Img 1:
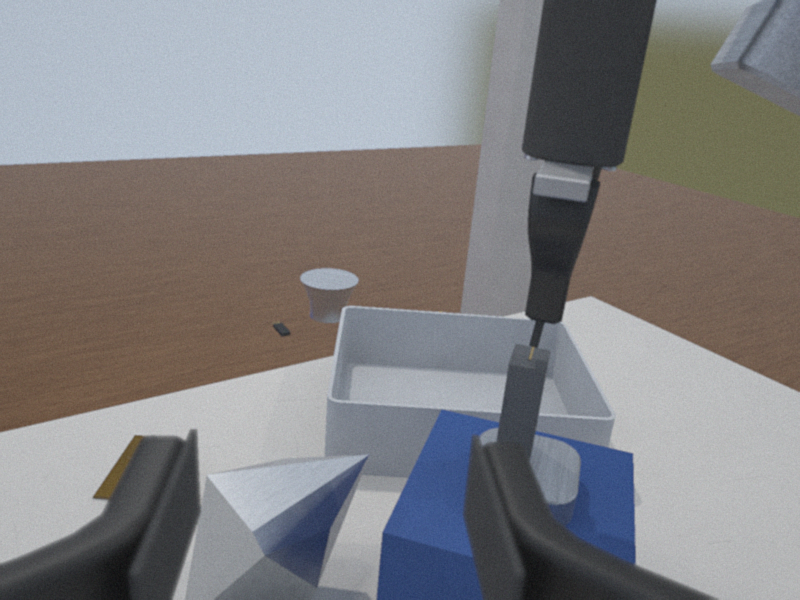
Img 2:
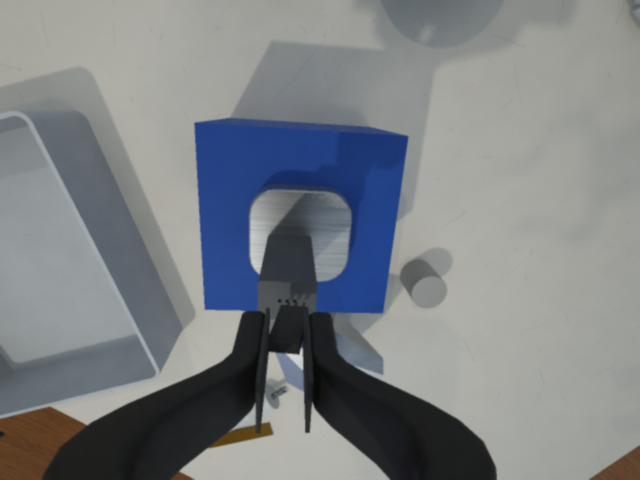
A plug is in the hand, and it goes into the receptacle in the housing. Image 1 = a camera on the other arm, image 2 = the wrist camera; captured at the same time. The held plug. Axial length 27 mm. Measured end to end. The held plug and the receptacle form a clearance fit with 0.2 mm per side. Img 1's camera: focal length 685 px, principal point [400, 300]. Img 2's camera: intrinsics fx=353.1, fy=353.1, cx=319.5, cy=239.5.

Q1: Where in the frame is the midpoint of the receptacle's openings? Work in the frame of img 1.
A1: [530, 357]
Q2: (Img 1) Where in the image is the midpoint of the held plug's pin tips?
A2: [530, 356]
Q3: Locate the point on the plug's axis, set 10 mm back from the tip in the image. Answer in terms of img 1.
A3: [537, 333]
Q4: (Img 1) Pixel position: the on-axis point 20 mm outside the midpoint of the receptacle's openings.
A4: [538, 311]
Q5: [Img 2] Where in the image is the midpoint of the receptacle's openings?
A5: [287, 301]
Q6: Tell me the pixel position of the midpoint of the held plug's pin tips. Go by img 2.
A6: [296, 302]
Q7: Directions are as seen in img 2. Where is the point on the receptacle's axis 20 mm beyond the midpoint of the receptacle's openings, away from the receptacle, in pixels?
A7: [285, 336]
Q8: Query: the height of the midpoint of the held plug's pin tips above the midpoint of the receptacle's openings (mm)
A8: 1.6
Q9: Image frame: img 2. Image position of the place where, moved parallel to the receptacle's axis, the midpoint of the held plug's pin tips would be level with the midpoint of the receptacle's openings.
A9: [296, 300]
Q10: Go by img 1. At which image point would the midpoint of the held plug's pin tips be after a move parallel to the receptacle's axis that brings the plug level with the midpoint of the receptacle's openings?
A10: [530, 360]
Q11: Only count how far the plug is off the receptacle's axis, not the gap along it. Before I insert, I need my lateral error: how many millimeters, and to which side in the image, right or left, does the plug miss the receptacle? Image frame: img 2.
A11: 3.2 mm, right
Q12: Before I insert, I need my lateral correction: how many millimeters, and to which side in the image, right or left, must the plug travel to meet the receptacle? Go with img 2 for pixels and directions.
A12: 3.2 mm, left
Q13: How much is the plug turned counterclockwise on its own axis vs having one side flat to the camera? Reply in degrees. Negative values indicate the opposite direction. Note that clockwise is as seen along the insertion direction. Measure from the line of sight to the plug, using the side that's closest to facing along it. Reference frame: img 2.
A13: 12
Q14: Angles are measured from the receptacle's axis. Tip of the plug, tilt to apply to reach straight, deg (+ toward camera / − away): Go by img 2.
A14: 5°
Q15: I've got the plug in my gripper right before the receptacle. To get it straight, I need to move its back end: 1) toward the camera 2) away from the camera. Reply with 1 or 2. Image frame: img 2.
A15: 2
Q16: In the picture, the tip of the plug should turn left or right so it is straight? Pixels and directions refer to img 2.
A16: left
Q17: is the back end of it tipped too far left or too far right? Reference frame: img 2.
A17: left
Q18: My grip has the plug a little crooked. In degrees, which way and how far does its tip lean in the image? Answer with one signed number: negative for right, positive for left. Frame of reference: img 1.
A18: 5°
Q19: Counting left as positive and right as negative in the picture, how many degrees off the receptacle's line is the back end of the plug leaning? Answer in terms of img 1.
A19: -5°
